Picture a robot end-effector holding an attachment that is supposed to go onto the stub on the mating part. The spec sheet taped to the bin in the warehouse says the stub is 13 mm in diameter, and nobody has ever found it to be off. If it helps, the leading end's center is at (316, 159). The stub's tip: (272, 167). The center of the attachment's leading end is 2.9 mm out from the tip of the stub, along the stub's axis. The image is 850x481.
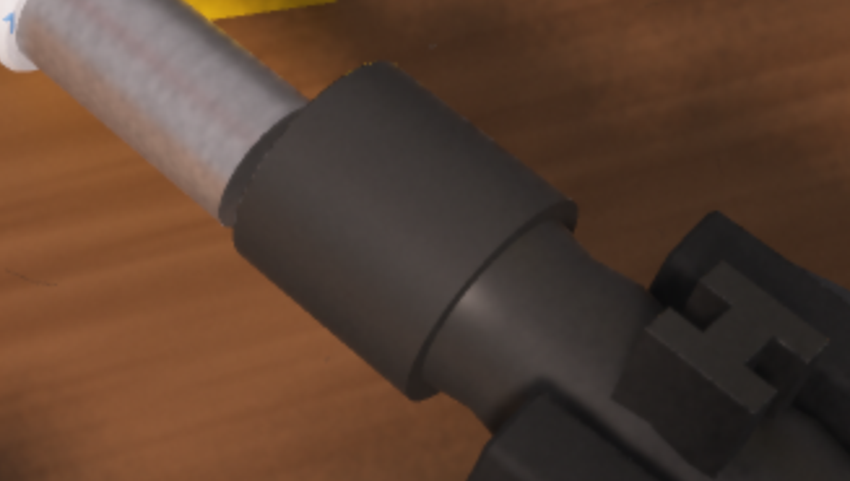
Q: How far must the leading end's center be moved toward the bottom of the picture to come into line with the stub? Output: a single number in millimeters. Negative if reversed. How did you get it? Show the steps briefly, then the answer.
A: Leading end at (316, 159), stub at (272, 167)
Gap along the axis ≈ 2.9 mm
Pushed straight on, it lands at (291, 139)
Its miss has a component of 34.1 px toward the top of the picture
Scale that way ≈ 11.82 px/mm
Offset = 34.1 / 11.82 = 2.9 mm
Answer: +2.9
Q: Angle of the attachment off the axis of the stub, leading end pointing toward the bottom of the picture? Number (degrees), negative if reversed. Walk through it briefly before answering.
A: Leading end at (316, 159)
30 mm back along its center line: (595, 385)
If it were straight, that would be at (595, 385)
The difference has a component of 0.2 px toward the top of the picture
At about 12.85 px/mm, that's 0.2 / 12.85 = 0.0 mm
Its rear end leans asin(0.0 / 30) = 0° that way
Answer: 0
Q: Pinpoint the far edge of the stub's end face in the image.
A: (293, 184)
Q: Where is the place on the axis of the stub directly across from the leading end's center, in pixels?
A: (296, 187)
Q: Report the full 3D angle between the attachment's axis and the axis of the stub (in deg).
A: 0 degrees
